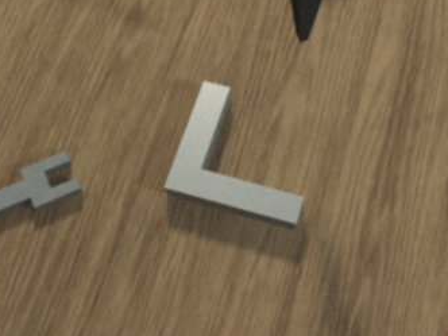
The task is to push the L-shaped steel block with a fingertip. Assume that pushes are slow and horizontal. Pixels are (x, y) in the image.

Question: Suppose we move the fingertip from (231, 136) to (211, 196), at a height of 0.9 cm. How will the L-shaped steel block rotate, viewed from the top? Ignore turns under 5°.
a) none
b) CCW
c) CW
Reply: a
